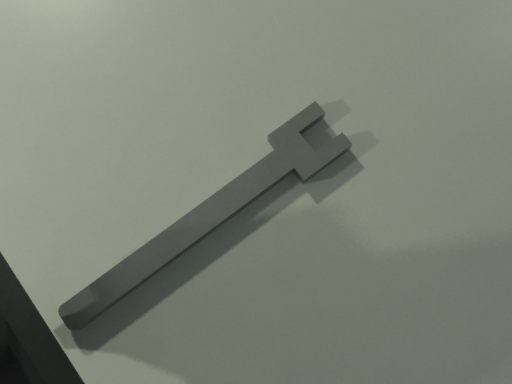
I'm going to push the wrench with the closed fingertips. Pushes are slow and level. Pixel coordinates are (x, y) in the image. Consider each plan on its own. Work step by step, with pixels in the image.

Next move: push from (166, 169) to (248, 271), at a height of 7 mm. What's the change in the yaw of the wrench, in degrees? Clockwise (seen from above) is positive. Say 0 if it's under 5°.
Center of mass: (218, 209)
Looking along the push, its line passes 12 mm right of the center of mass.
Pushing on the right turns it counterclockwise.
Answer: -32

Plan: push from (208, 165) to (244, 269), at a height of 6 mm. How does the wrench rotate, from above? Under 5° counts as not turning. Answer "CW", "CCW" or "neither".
Center of mass: (218, 209)
Looking along the push, its line passes 5 mm left of the center of mass.
Pushing on the left turns it clockwise.
Answer: CW

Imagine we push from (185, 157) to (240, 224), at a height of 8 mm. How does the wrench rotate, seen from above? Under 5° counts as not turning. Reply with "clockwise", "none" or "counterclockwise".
Center of mass: (218, 209)
Looking along the push, its line passes 6 mm left of the center of mass.
Pushing on the left turns it clockwise.
Answer: clockwise

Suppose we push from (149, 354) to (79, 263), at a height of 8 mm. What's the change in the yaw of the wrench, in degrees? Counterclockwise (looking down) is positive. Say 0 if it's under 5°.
Center of mass: (218, 209)
Looking along the push, its line passes 109 mm left of the center of mass.
Pushing on the left turns it clockwise.
Answer: -17

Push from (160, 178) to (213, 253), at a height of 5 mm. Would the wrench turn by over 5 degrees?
Center of mass: (218, 209)
Looking along the push, its line passes 23 mm right of the center of mass.
Pushing on the right turns it counterclockwise.
Answer: Yes

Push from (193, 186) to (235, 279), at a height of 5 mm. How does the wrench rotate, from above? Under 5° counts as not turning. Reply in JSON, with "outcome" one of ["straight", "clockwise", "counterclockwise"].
Center of mass: (218, 209)
Looking along the push, its line passes 10 mm right of the center of mass.
Pushing on the right turns it counterclockwise.
Answer: {"outcome": "counterclockwise"}

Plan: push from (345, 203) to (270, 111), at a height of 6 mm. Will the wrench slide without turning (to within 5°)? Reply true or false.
Center of mass: (218, 209)
Looking along the push, its line passes 84 mm right of the center of mass.
Pushing on the right turns it counterclockwise.
Answer: false

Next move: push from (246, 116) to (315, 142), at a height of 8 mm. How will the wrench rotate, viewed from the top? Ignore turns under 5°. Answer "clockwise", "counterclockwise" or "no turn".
Center of mass: (218, 209)
Looking along the push, its line passes 82 mm left of the center of mass.
Pushing on the left turns it clockwise.
Answer: clockwise
